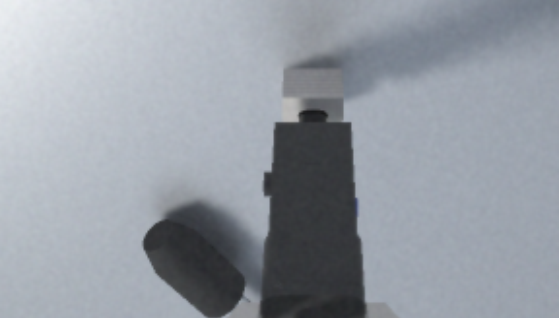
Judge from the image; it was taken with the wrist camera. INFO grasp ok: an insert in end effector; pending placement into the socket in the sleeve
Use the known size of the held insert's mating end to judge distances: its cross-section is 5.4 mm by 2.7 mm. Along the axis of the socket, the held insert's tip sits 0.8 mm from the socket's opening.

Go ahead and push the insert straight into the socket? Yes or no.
Yes. It's lined up and straight, so push it straight in.
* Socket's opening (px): (312, 115)
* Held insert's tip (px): (312, 118)
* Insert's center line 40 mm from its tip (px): (312, 294)
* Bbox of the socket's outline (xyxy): [298, 109, 327, 121]
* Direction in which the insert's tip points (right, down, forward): [0.00, -0.60, 0.80]
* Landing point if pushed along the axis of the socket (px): (312, 115)
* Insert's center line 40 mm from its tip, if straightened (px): (312, 294)
